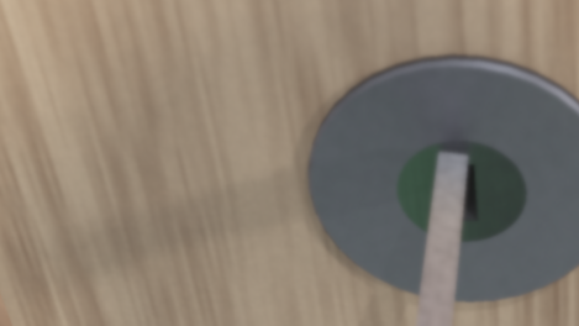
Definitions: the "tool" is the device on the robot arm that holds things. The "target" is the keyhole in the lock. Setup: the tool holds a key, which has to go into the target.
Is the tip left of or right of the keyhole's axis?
Left
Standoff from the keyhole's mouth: 0.2 mm
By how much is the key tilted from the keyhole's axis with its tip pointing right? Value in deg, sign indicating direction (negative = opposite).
0
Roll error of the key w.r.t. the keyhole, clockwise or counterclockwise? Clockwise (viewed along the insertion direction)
Clockwise
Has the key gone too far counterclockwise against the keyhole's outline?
No
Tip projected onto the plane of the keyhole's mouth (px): [452, 160]
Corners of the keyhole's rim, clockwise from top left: [444, 163], [474, 163], [478, 220], [449, 220]
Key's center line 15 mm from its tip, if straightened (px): [440, 274]
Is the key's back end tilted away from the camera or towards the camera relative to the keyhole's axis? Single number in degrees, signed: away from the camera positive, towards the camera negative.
3
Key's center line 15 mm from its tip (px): [438, 281]
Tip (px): [452, 161]
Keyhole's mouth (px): [461, 192]
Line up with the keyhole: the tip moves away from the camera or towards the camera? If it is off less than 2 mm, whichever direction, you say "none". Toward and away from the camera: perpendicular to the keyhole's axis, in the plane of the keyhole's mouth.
Away
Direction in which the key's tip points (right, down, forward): [0.06, -0.52, 0.85]
